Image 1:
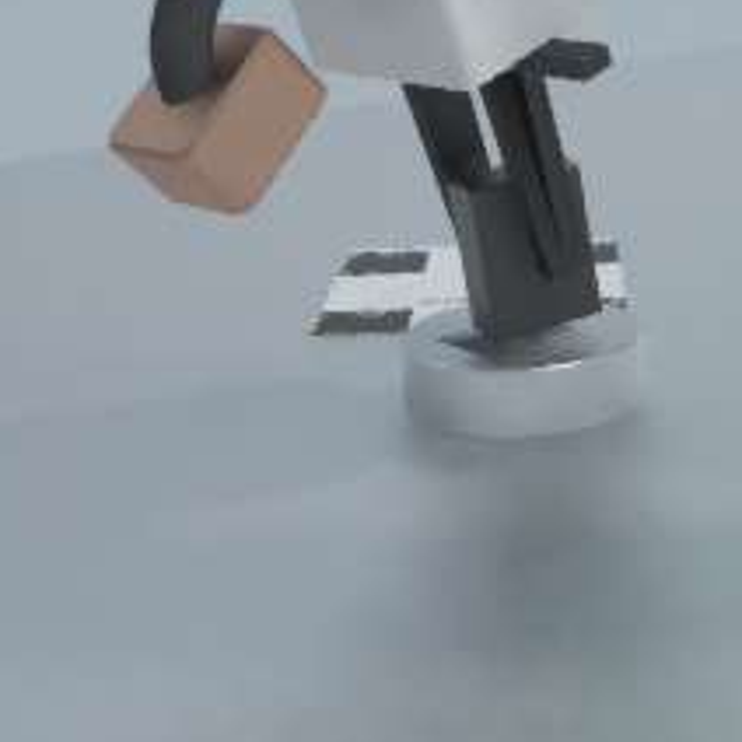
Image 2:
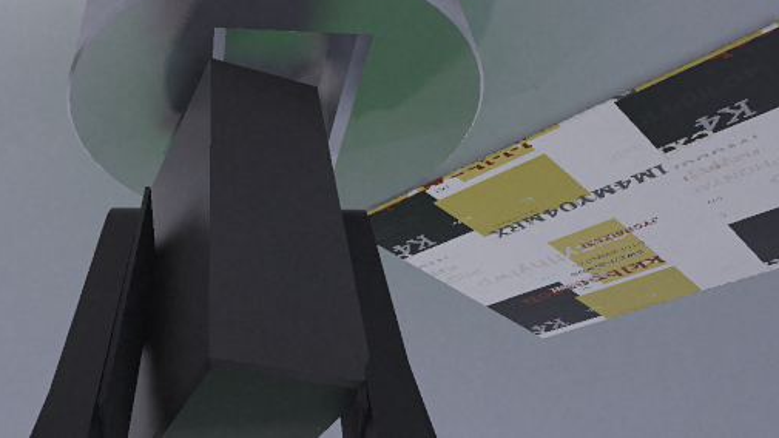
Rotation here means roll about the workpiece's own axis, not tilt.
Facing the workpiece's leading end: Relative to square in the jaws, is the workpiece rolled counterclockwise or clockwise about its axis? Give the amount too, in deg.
counterclockwise, 21°
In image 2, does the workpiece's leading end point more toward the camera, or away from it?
away
